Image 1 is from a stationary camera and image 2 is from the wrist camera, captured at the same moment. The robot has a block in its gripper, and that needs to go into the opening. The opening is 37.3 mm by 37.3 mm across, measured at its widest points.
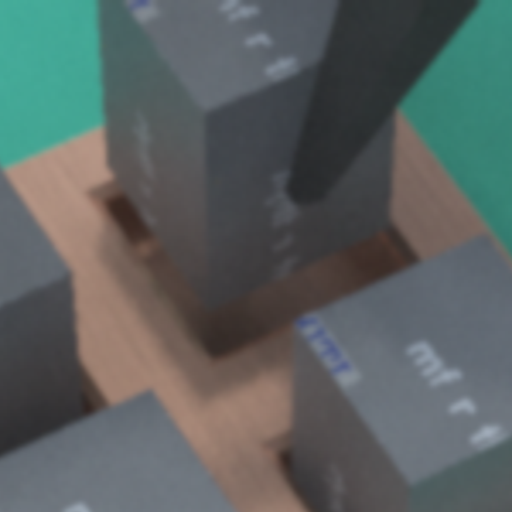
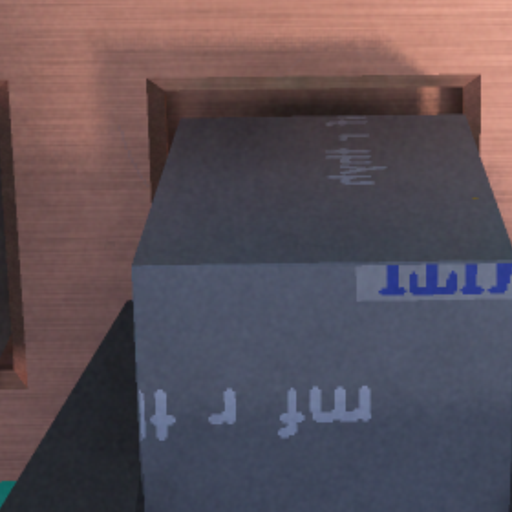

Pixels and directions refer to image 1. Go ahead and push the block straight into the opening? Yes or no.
Yes. It's lined up and straight, so push it straight in.
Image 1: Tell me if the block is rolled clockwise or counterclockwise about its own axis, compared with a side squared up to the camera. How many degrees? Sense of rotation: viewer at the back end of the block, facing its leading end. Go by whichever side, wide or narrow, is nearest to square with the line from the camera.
counterclockwise, 30°
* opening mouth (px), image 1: (254, 228)
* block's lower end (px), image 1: (247, 197)
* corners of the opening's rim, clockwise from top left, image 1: (100, 194), (295, 108), (409, 262), (211, 354)
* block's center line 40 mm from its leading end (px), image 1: (247, 31)
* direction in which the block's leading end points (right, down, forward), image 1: [-0.02, 0.47, 0.88]
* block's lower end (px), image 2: (324, 249)
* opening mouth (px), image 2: (316, 234)
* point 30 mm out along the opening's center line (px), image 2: (316, 330)
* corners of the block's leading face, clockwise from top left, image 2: (180, 117), (464, 113), (461, 375), (190, 379)
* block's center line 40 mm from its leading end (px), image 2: (326, 397)
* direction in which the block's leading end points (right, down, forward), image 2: [-0.03, -0.24, 0.97]
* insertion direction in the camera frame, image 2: [-0.03, -0.24, 0.97]
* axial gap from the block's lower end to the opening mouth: 7.2 mm
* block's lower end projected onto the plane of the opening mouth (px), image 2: (324, 229)
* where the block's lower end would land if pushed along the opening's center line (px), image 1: (247, 225)
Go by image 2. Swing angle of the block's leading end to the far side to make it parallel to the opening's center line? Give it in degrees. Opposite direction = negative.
0
